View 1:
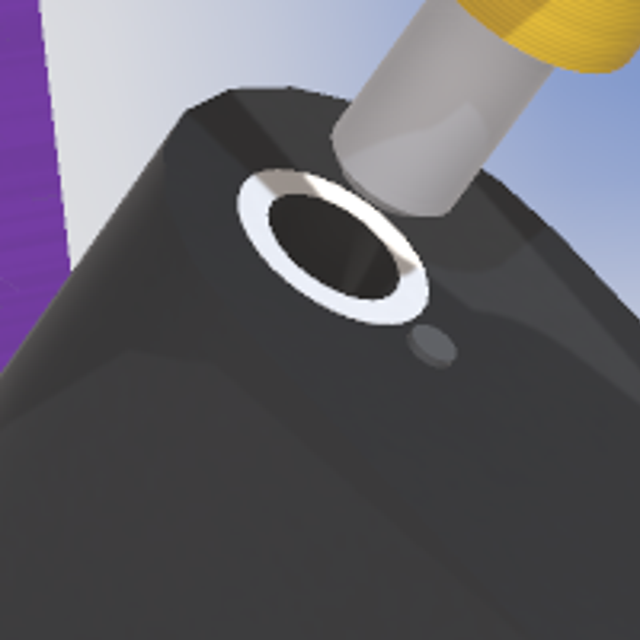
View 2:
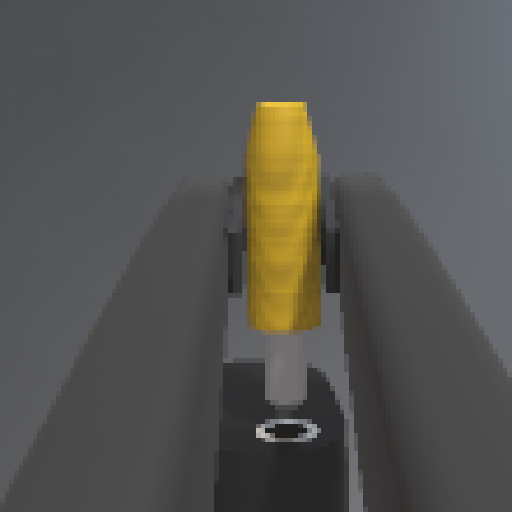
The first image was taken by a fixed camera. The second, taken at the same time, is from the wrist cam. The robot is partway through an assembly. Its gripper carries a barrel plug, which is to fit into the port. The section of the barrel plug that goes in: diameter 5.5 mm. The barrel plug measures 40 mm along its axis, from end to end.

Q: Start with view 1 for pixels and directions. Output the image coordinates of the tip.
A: [383, 181]
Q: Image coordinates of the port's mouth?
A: [333, 247]
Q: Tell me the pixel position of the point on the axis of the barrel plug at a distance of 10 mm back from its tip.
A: [513, 2]
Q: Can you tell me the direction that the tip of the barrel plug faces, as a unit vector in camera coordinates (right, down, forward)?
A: [-0.61, 0.64, 0.47]
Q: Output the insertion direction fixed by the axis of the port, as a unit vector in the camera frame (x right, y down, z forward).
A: [-0.61, 0.64, 0.47]
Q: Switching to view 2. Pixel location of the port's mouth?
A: [287, 430]
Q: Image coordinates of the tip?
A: [286, 403]
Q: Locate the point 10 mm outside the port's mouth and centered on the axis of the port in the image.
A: [285, 358]
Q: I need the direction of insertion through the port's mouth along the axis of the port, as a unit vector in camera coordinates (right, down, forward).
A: [0.02, 0.99, 0.13]
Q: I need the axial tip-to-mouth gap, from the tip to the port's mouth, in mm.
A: 3.8
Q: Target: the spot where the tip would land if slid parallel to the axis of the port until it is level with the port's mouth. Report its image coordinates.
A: [286, 430]
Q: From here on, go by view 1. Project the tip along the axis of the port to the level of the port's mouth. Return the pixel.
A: [334, 247]
